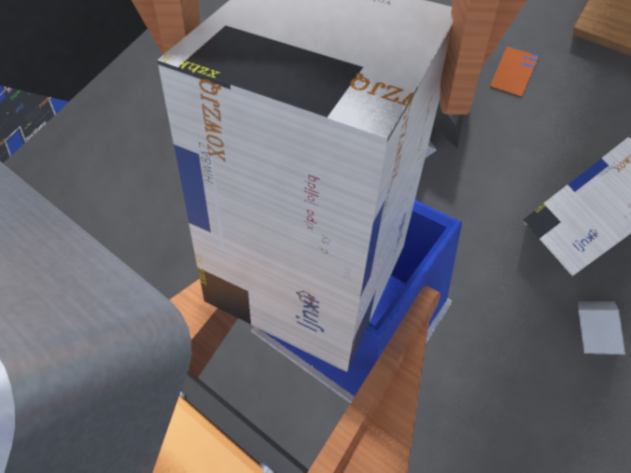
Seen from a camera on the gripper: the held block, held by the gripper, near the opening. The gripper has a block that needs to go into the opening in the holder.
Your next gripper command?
Tilt the block's back end 4° to the left and 3° further from the camera, pivoting on its leading end. Roll it 11° clockwise, as seen from its back end. Move the block 0.0142 m to the right and 0.0180 m further from the camera. Then guide it straight in.
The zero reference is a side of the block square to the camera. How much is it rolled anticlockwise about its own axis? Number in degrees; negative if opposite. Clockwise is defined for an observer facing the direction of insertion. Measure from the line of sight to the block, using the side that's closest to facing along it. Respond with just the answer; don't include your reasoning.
-24
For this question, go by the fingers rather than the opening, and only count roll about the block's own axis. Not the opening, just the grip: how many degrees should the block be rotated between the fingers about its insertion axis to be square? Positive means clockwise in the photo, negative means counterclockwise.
-24°
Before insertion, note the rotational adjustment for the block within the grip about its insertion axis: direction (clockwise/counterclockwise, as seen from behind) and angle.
Counterclockwise, 24°
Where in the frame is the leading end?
(308, 273)
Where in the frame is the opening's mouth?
(353, 235)
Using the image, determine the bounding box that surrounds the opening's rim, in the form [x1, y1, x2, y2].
[256, 170, 447, 321]
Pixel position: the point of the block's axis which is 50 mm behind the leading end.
(314, 151)
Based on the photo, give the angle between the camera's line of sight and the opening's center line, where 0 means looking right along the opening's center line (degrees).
40°
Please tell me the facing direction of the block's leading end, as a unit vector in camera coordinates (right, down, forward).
[-0.02, 0.73, 0.68]
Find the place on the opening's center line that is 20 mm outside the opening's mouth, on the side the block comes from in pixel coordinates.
(353, 192)
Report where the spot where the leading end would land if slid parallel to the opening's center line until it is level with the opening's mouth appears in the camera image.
(309, 284)
